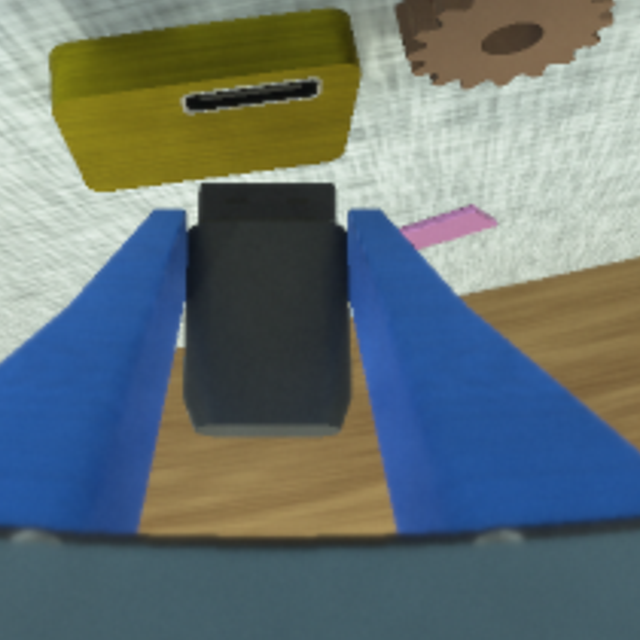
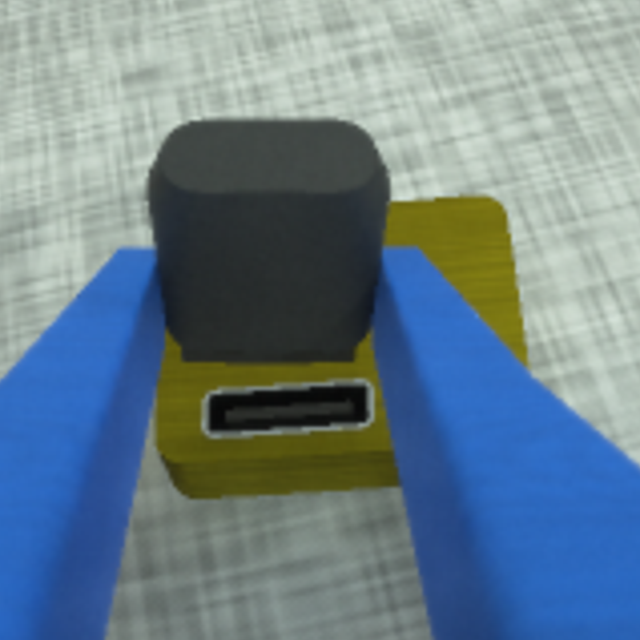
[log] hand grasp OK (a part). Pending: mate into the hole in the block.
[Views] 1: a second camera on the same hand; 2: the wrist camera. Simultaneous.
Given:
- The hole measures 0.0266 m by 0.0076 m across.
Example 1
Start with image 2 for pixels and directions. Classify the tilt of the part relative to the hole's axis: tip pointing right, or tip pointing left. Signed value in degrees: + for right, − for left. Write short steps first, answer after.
Tip at [268, 343]
30 mm back along its center line: [268, 232]
If it were straight, that would be at [235, 215]
The difference has a component of 27.9 px right
At about 7.74 px/mm, that's 27.9 / 7.74 = 3.6 mm
Its tail end leans asin(3.6 / 30) = 7° that way, so its tip points left
Answer: -7

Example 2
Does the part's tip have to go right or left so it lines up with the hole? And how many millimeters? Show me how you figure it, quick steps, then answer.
Tip at [268, 343], hole at [287, 408]
Gap along the axis ≈ 20.8 mm
Pushed straight in, it lands at [287, 414]
Its miss has a component of 1.8 px left
Scale that way ≈ 6.14 px/mm
Offset = 1.8 / 6.14 = 0.3 mm
Answer: right, 0.3 mm

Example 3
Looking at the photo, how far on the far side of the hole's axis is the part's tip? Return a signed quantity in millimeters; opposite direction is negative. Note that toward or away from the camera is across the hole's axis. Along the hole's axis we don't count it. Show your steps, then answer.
Image 2: tip at [268, 343], hole at [287, 408]
Image 1: tip at [267, 190], hole at [252, 95]
Let g be the gap along the axis, d the offset away from image 2's camera, and s the offset to the right in image 2
s ≈ -0.3 mm
In image 2 it looks 10.1 mm out along the axis: 0.53 g + 0.85 d = 10.1
In image 1 it looks 18.3 mm out along the axis: 0.9 g + 0.43 d + 0.07 s = 18.3
Solving: g = 20.9 mm, d = -1.2 mm
Answer: -1.2

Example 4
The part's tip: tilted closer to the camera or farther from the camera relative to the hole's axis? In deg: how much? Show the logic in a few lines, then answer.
If it were straight, the part would be seen about 35° from end-on
It's seen about 28° from end-on
Its tail end leans 35 - 28 = 7° closer to the camera, so its tip points farther from the camera
Answer: farther, 7 degrees
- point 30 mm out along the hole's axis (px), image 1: [274, 237]
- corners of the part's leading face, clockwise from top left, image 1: [198, 182], [336, 182], [333, 198], [201, 198]
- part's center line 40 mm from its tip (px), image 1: [267, 395]
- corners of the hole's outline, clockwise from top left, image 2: [208, 394], [367, 382], [369, 422], [206, 434]
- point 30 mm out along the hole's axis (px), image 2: [260, 302]
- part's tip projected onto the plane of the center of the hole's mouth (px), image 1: [252, 93]
